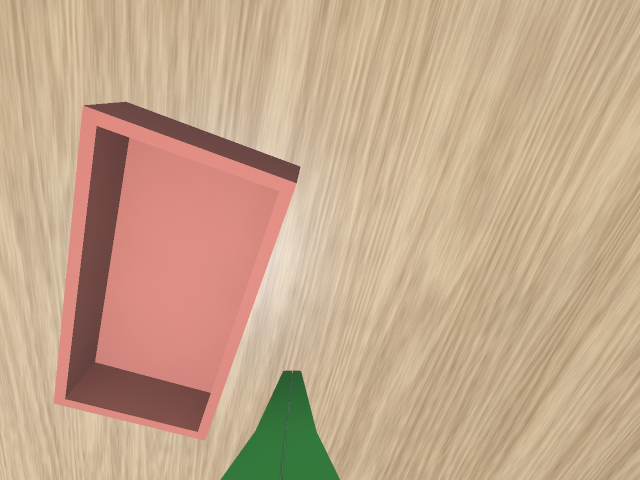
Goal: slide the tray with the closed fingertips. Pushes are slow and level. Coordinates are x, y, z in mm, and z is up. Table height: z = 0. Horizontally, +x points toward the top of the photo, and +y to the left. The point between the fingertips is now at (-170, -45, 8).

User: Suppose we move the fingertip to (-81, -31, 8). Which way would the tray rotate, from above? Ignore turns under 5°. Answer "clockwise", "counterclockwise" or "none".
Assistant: counterclockwise
